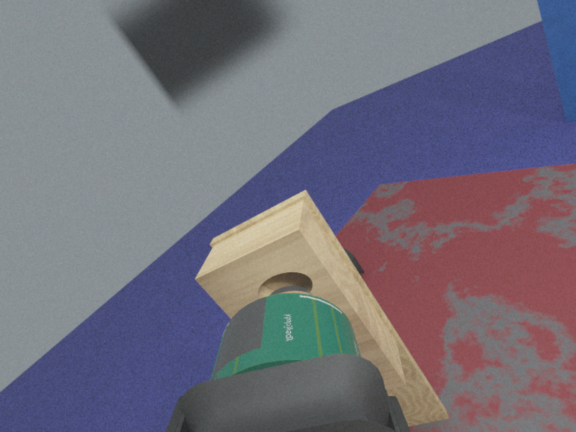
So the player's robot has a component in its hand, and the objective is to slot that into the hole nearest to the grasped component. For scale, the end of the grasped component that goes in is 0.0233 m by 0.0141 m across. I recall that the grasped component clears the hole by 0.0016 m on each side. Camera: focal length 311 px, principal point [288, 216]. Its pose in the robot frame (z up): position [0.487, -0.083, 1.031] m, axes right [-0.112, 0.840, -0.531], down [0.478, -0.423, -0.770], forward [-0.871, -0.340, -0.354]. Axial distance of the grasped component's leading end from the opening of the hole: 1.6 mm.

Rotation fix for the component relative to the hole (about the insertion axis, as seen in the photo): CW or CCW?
CCW
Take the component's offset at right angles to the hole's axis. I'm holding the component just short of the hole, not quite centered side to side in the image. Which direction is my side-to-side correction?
Leftward.
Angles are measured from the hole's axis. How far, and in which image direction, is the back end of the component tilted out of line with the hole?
5° to the right
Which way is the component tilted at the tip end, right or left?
Left
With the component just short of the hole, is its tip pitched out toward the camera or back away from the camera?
Back away from the camera
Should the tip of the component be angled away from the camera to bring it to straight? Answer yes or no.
no
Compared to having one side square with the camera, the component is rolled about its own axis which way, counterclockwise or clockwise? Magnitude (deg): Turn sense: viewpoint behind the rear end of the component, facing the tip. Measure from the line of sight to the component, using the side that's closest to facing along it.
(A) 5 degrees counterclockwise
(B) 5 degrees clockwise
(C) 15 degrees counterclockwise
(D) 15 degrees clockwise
C
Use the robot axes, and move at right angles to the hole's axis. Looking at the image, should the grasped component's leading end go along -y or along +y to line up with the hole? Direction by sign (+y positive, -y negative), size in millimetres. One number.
0.0
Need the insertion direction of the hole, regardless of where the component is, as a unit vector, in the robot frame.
[-1.00, 0.00, 0.00]
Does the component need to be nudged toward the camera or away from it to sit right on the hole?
Toward it
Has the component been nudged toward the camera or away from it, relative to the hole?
Away from it
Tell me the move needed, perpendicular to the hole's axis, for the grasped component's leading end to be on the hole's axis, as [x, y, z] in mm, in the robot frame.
[0.0, 0.0, 3.1]
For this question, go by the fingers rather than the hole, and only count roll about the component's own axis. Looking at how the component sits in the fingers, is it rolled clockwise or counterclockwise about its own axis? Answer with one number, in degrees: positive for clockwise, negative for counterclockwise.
-15
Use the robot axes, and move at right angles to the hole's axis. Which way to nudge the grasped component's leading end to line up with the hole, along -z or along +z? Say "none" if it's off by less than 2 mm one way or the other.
+z
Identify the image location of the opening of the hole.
[284, 289]
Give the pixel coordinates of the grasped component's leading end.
[288, 297]
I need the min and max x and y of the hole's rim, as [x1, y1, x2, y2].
[257, 272, 312, 306]
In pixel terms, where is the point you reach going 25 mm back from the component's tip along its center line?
[288, 338]
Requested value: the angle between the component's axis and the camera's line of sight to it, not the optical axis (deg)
35
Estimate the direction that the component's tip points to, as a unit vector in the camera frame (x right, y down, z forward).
[0.00, -0.34, 0.94]
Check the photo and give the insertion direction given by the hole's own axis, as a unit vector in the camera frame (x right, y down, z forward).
[0.11, -0.48, 0.87]
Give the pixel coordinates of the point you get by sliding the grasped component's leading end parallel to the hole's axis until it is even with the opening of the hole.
[288, 294]
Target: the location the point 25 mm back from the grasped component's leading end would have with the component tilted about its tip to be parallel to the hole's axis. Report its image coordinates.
[280, 345]
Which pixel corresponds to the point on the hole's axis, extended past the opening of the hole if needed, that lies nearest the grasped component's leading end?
[284, 292]
